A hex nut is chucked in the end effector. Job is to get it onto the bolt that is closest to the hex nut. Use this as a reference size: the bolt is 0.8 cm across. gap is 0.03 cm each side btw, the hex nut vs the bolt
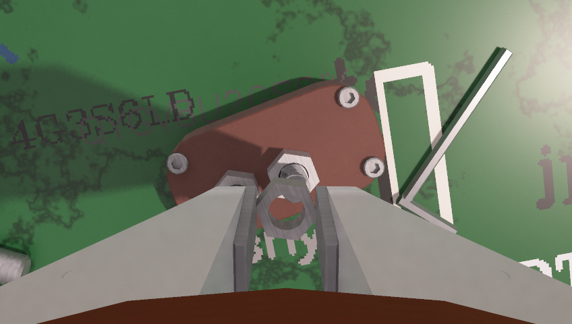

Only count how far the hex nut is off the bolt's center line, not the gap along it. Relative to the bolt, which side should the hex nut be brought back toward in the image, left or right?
Right
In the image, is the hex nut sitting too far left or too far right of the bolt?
Left
